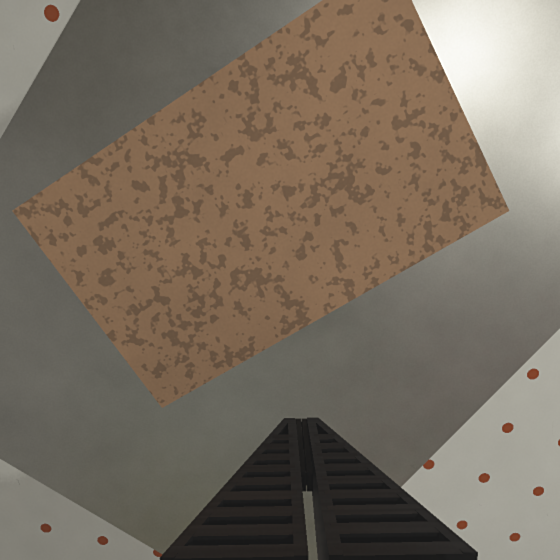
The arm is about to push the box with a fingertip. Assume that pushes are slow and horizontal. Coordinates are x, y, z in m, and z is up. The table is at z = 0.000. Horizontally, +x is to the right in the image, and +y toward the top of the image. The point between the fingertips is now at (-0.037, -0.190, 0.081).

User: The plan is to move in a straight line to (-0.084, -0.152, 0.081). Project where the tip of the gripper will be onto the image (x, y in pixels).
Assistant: (160, 321)

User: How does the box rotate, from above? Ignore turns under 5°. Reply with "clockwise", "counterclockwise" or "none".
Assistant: clockwise
